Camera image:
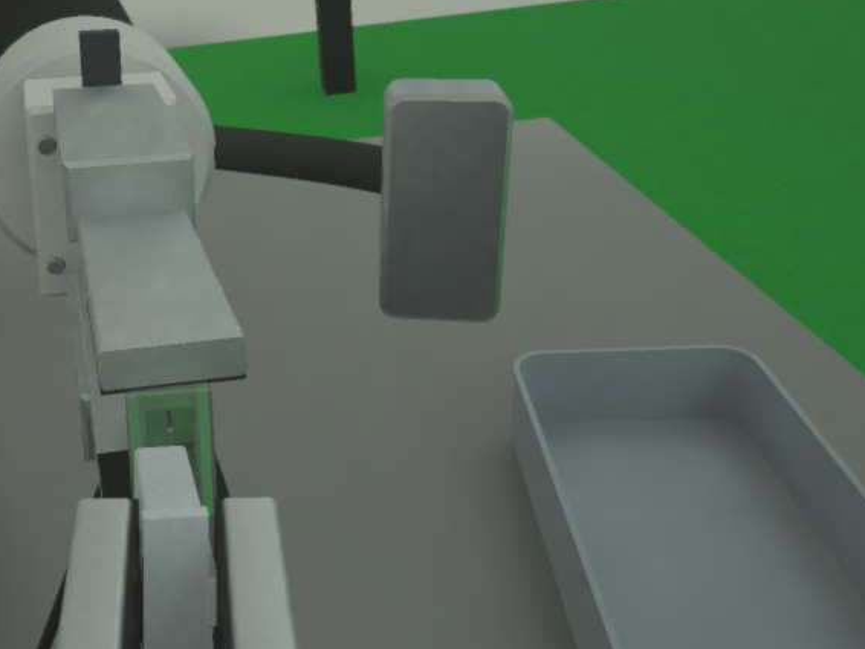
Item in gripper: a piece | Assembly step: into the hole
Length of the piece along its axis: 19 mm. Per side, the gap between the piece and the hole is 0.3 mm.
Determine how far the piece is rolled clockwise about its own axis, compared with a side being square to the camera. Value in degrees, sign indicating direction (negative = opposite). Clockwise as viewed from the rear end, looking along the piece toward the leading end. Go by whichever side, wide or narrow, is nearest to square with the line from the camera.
+9.1
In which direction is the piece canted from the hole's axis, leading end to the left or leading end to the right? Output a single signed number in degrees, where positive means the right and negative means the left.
-3.3
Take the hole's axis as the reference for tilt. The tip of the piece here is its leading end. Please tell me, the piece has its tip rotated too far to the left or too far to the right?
Too far to the left.
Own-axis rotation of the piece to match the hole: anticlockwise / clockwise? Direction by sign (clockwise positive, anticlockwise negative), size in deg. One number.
-3.1
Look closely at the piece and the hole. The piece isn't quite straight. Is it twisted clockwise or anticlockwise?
clockwise
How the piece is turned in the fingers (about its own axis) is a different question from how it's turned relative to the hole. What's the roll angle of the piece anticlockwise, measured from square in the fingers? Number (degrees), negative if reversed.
0.0
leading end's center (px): (160,517)
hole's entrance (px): (173,475)
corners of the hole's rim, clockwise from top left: (143,410), (194,406), (202,539), (152,543)
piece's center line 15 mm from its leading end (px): (172,583)
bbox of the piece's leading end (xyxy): [133, 444, 185, 588]
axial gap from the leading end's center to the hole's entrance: 11 mm
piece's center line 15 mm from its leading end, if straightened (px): (164,584)
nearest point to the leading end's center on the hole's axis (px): (177,516)
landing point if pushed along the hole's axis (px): (157,476)
